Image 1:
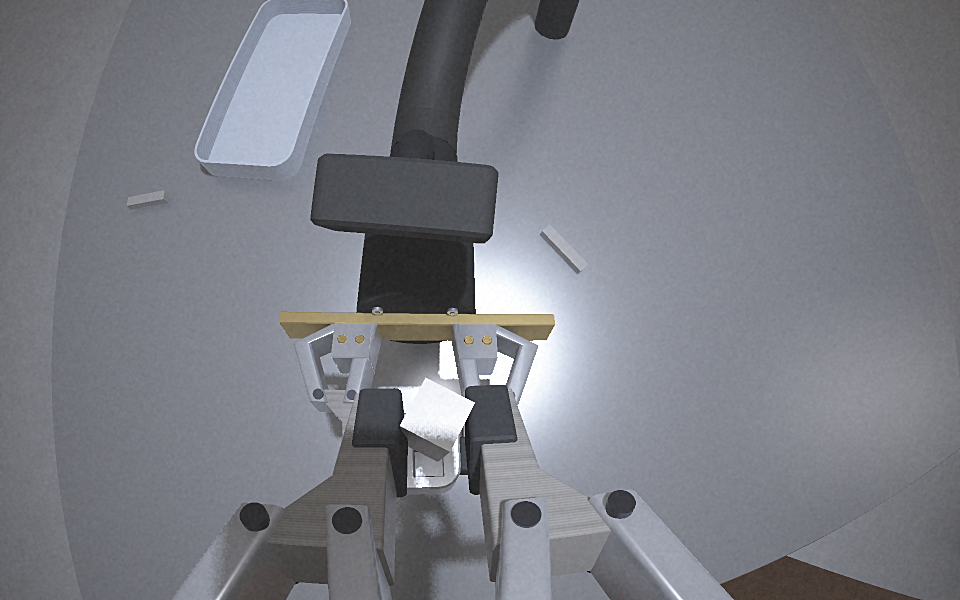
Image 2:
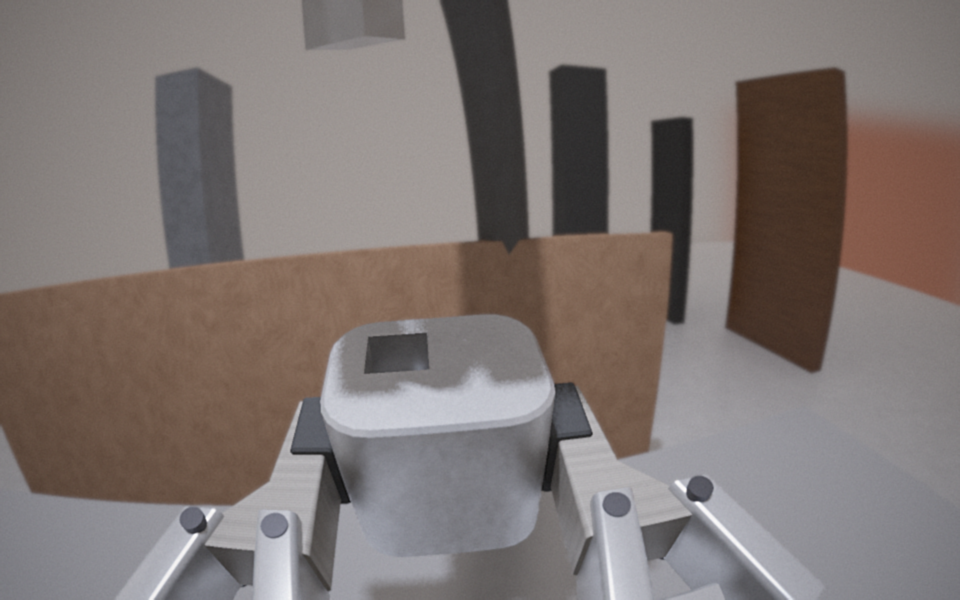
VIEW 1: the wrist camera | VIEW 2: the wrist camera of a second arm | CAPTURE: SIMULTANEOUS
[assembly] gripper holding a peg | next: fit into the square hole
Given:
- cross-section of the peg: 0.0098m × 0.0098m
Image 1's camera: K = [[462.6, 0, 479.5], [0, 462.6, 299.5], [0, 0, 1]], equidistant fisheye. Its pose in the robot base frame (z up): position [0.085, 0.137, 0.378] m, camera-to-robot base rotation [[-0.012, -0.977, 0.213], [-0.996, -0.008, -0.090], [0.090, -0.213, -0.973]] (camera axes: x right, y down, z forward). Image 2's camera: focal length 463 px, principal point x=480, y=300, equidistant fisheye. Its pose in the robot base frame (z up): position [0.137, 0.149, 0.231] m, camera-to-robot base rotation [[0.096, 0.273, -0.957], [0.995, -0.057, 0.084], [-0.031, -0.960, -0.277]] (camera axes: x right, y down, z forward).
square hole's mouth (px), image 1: x=428, y=461
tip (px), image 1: x=429, y=438
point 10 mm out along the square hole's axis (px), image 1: x=427, y=458
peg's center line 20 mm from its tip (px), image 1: x=432, y=430
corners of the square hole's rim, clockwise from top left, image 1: x=413, y=447, x=442, y=447, x=443, y=475, x=414, y=476
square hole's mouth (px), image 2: x=396, y=350
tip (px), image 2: x=356, y=43
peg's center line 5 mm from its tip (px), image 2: x=353, y=9
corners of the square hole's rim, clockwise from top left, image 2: x=367, y=335, x=426, y=330, x=429, y=368, x=363, y=372
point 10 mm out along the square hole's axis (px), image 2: x=390, y=302
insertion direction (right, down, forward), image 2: [0.01, 0.86, 0.51]
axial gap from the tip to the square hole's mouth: 50.6 mm
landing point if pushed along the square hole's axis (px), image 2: x=387, y=353
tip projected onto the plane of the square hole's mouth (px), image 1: x=432, y=460

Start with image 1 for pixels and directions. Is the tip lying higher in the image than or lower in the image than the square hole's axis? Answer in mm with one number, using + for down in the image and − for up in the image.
-0.6

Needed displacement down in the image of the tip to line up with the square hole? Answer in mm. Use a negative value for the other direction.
+0.6

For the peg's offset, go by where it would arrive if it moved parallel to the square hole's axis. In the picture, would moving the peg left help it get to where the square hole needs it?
Yes

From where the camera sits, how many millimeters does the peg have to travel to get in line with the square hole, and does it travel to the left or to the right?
1.6 mm, to the left

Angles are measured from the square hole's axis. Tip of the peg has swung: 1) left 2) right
1

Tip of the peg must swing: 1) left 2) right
2

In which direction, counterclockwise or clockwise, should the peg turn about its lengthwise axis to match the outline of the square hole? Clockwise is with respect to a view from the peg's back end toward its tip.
counterclockwise

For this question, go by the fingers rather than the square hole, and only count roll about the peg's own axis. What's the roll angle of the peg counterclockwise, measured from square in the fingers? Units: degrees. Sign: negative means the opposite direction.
-29

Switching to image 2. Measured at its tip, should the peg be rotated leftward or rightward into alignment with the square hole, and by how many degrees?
Leftward, 2°

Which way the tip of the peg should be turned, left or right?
It should be turned to the left.
